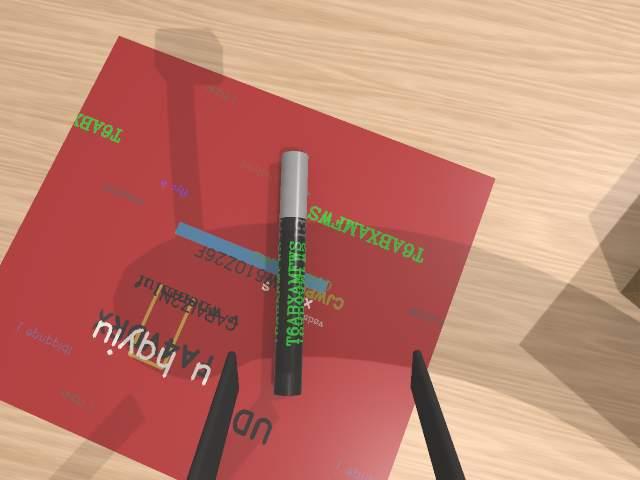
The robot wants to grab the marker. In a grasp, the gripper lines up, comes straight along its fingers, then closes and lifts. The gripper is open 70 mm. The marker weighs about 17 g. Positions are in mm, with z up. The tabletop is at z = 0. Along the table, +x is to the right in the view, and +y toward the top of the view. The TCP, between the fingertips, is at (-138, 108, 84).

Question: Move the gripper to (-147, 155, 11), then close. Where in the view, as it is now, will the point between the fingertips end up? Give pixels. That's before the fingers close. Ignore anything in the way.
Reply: (309, 270)

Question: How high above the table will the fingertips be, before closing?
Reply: 11 mm

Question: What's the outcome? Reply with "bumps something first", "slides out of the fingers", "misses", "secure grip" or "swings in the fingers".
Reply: secure grip

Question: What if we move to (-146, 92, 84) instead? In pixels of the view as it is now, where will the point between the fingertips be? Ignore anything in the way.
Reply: (304, 411)

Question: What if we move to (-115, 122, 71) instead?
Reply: (376, 333)
